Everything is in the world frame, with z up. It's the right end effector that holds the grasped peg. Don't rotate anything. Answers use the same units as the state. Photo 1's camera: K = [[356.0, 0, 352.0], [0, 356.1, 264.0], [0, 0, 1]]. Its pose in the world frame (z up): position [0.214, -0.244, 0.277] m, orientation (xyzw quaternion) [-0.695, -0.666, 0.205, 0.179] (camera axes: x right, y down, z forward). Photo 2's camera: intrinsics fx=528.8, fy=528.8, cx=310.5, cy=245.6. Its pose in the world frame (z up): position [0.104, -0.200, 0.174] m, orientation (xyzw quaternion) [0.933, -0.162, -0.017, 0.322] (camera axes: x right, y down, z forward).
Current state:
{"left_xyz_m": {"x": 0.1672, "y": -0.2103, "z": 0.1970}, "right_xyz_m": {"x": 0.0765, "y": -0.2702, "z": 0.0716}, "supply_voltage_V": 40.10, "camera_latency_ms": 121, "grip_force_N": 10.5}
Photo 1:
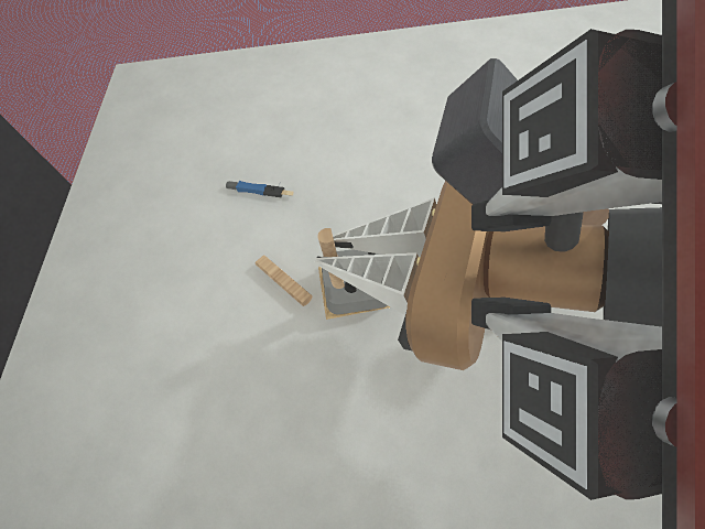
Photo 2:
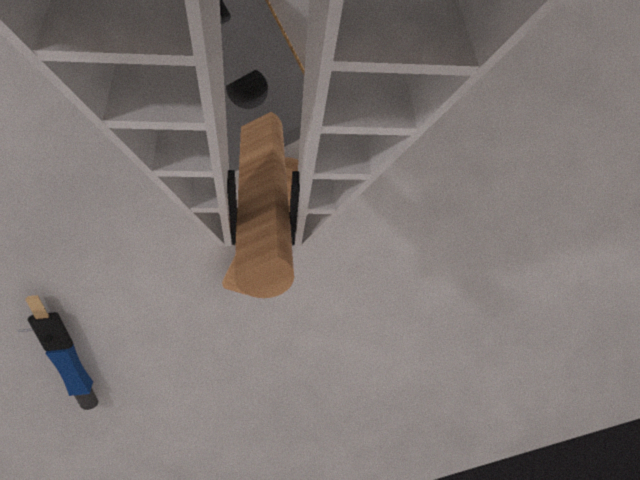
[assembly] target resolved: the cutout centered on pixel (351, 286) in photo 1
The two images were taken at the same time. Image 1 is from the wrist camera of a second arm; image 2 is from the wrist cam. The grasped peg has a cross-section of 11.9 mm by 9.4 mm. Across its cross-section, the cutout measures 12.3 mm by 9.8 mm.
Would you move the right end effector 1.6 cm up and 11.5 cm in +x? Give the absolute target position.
{"x": 0.1915, "y": -0.2702, "z": 0.0876}
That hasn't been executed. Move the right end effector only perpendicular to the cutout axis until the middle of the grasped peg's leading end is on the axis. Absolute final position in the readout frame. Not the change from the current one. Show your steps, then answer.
Now at {"x": 0.0765, "y": -0.2702, "z": 0.0716}
Move by {"x": -0.0012, "y": 0.0097, "z": -0.0008}
x: 0.0765 - 0.0012 = 0.0753
y: -0.2702 + 0.0097 = -0.2605
z: 0.0716 - 0.0008 = 0.0708
So: {"x": 0.0753, "y": -0.2605, "z": 0.0708}
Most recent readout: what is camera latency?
121 ms
